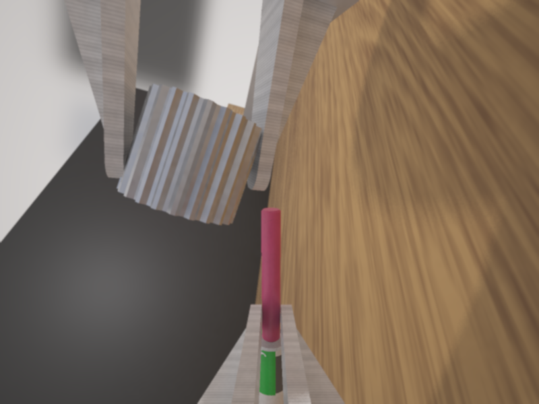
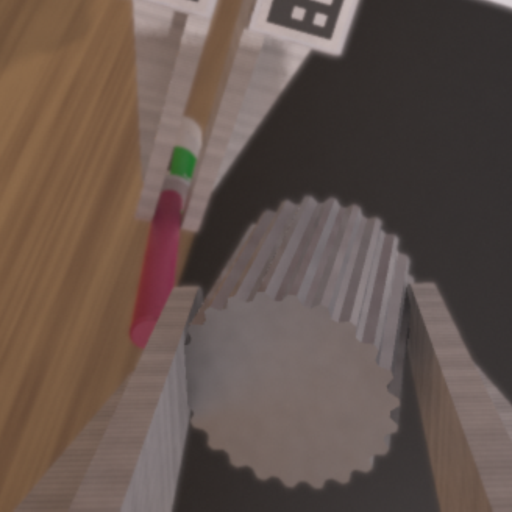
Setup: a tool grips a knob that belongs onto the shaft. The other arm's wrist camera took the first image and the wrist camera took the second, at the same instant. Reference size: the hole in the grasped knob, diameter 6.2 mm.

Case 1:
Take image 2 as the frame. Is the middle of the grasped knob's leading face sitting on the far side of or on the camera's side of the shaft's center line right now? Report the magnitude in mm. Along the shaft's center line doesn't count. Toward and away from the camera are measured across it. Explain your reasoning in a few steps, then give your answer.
Image 2: leading end at [323, 278], shaft at [148, 334]
Image 1: leading end at [178, 204], shaft at [271, 209]
Let g be the gap along the axis, d the offset away from image 2's camera, and s the offset to the right in image 2
s ≈ 25.9 mm
In image 2 it looks -8.9 mm out along the axis: 0.61 g + 0.77 d - 0.15 s = -8.9
In image 1 it looks 1.0 mm out along the axis: 0.98 g + 0.19 d - 0.06 s = 1.0
Solving: g = 4.6 mm, d = -10.1 mm
=> Camera's side, 10.1 mm
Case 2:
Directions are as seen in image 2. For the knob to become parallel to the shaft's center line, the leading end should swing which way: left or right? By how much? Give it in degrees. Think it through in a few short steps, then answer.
Leading end at [323, 278]
20 mm back along its center line: [288, 378]
If it were straight, that would be at [350, 379]
The difference has a component of 60.8 px left
At about 8.57 px/mm, that's 60.8 / 8.57 = 7.1 mm
Its rear end leans asin(7.1 / 20) = 21° that way, so its leading end points right
=> Left, 21 degrees
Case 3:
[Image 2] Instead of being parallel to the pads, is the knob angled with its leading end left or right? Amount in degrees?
Right, 14 degrees
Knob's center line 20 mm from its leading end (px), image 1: [206, 122]
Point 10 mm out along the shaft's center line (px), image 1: [271, 175]
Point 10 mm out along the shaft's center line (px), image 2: [141, 384]
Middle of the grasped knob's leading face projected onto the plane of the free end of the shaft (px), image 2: [318, 259]
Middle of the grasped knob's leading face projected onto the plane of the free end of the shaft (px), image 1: [180, 224]
